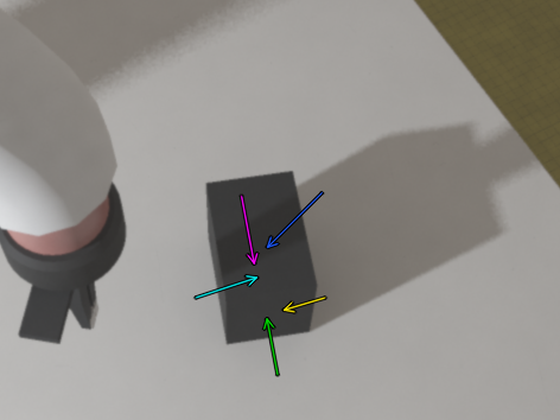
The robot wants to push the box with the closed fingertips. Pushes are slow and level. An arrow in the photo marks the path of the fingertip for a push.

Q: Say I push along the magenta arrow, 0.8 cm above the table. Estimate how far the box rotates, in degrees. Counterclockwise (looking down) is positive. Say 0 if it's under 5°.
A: 0
